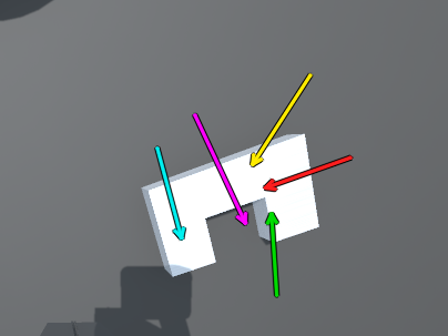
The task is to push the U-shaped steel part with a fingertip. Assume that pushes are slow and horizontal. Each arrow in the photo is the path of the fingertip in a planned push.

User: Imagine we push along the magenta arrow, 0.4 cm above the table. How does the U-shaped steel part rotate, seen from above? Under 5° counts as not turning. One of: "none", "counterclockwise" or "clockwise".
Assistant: clockwise
